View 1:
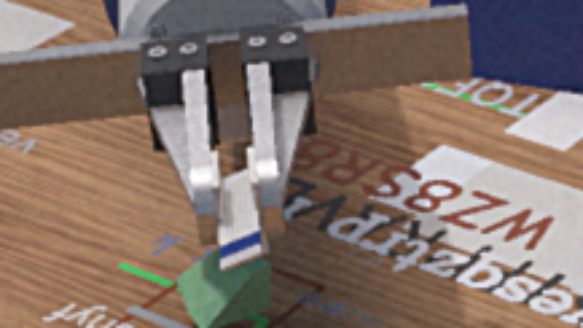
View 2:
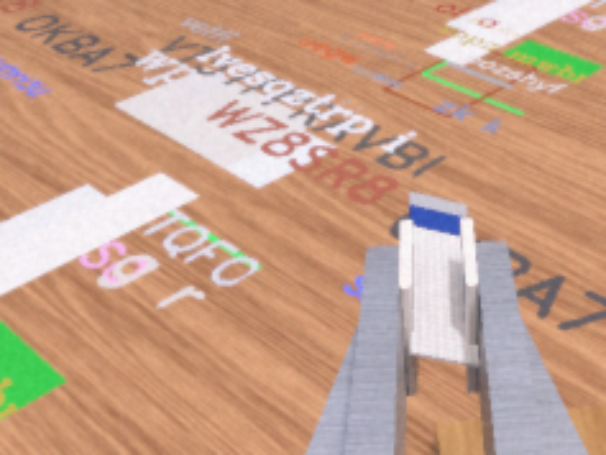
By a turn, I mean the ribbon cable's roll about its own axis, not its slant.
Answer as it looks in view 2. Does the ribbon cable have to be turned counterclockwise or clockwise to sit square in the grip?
Counterclockwise
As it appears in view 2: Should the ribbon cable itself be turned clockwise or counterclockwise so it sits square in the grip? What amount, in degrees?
18 deg counterclockwise
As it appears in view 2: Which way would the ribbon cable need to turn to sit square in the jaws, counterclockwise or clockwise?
Counterclockwise
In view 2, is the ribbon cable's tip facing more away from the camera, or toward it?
Away
